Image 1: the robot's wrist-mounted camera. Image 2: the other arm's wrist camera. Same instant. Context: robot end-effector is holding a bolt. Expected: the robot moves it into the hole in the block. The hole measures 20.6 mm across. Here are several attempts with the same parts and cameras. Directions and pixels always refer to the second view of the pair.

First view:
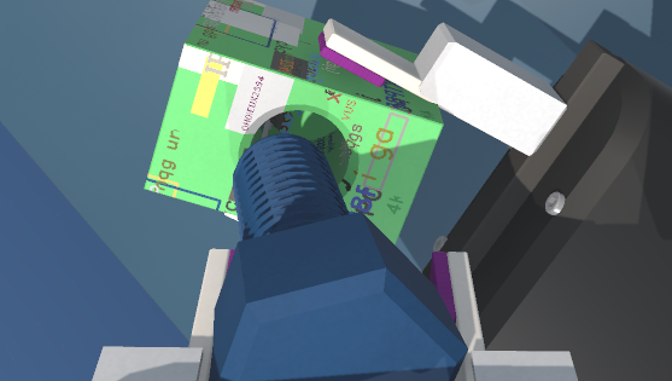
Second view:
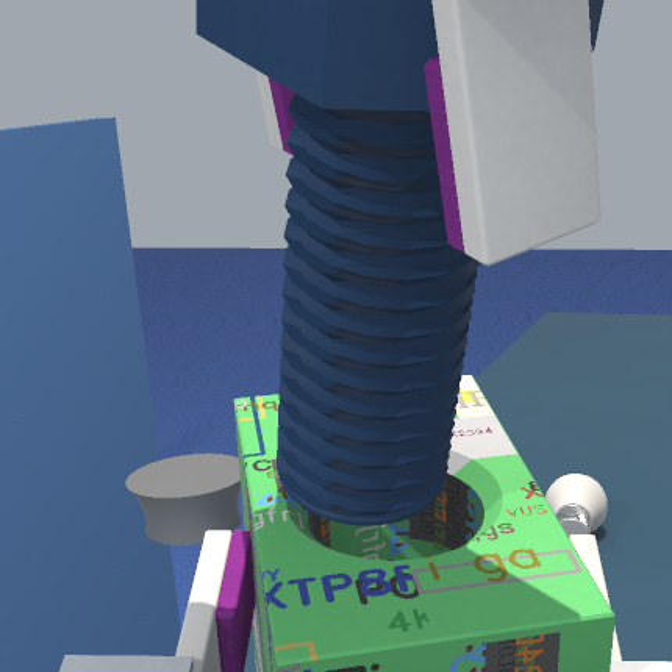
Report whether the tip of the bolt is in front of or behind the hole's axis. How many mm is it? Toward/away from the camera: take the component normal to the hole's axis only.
behind, 1.8 mm
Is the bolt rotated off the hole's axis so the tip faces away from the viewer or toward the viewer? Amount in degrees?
away, 9°
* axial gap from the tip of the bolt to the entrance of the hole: 2.3 mm

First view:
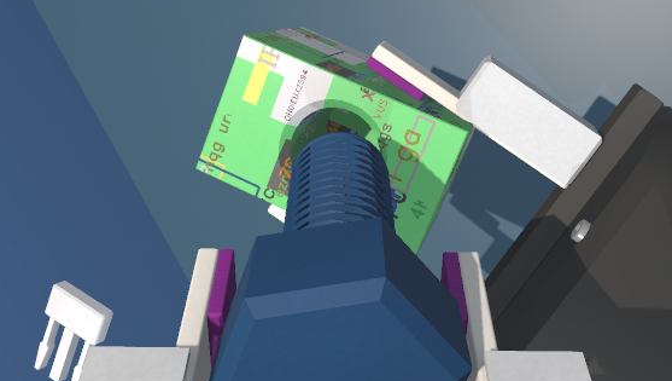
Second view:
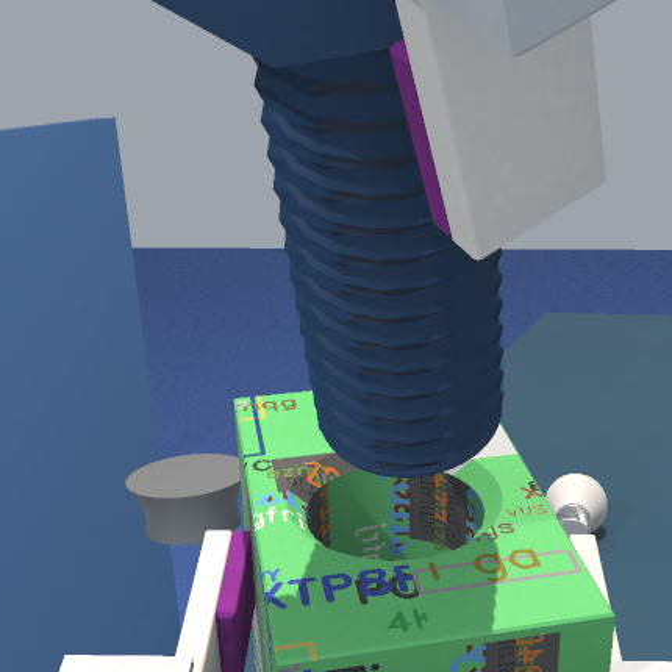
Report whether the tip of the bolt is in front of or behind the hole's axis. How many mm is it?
in front, 5.1 mm
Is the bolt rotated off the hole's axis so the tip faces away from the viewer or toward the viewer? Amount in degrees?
away, 18°
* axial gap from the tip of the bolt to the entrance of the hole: 13.8 mm

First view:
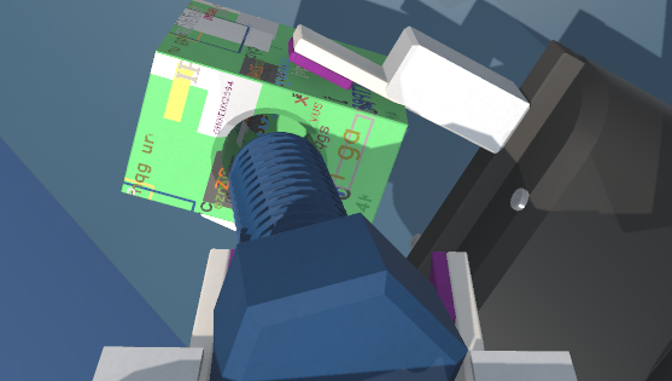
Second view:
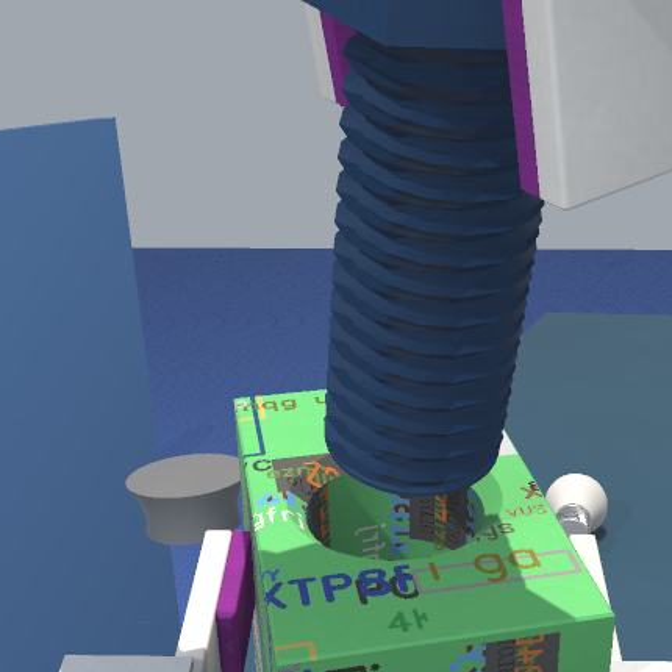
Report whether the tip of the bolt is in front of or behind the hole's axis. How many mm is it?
in front, 1.6 mm
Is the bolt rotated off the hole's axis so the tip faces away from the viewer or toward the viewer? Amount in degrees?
away, 10°
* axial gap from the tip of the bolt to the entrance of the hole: 8.2 mm

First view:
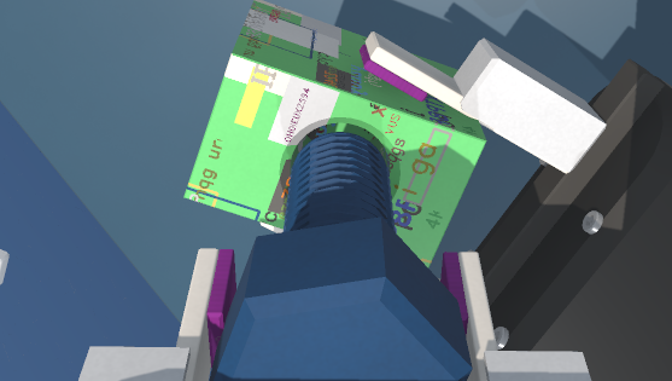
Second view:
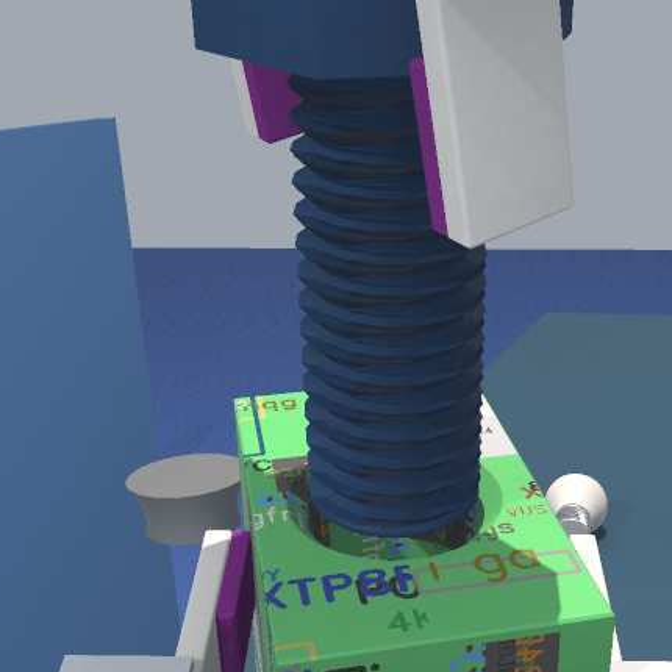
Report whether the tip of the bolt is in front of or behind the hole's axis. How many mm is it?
0.0 mm
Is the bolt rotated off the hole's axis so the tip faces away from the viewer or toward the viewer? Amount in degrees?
0°
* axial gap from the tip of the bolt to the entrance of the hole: 0.5 mm

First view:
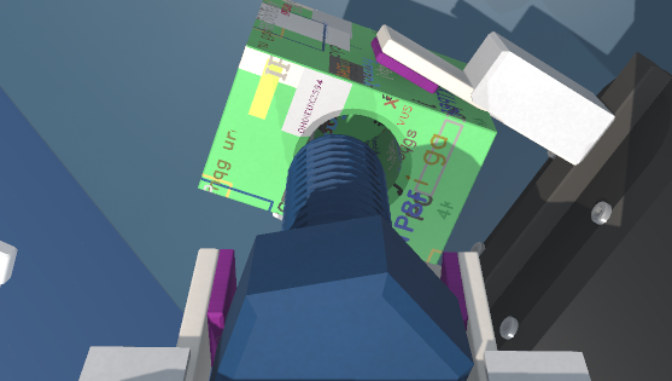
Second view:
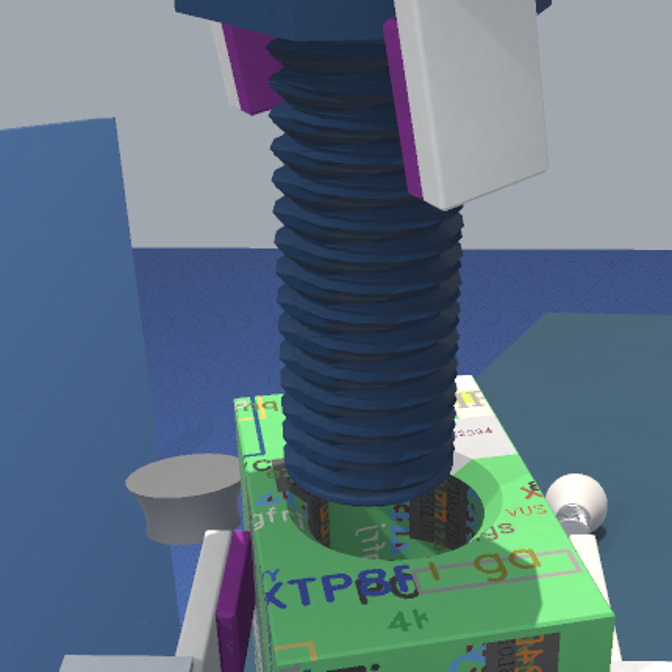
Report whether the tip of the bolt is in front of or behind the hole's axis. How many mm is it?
behind, 2.2 mm
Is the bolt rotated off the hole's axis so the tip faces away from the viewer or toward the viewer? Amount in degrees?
0°
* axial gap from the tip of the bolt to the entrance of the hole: 3.2 mm

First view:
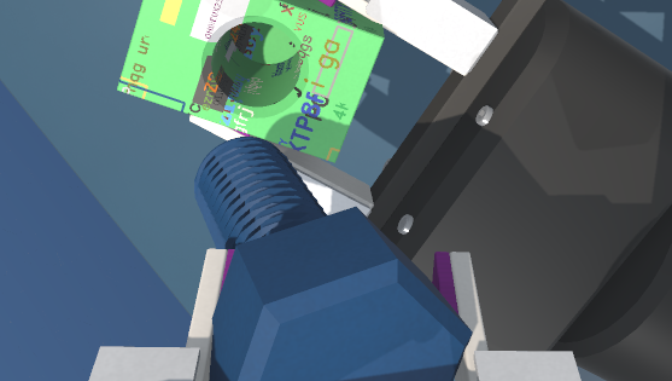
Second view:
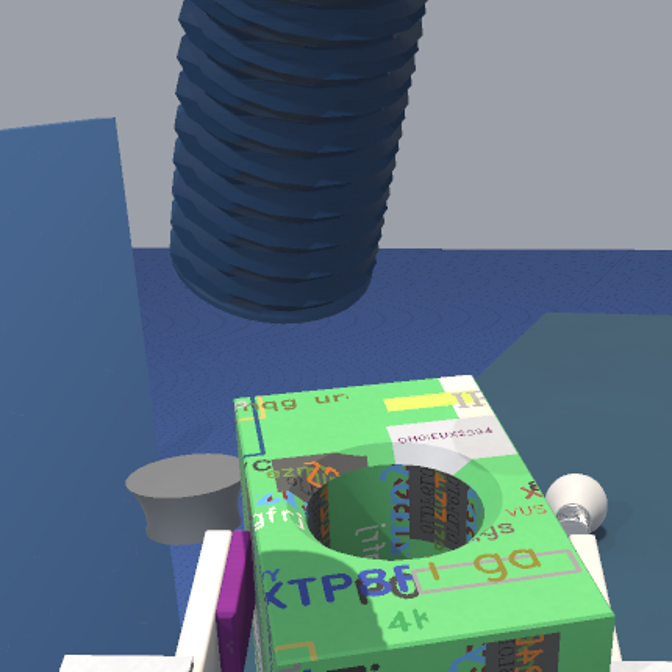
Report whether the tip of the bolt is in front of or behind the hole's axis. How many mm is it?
in front, 6.4 mm
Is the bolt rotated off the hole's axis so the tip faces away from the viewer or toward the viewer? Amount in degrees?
away, 17°
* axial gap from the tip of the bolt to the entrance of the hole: 31.2 mm
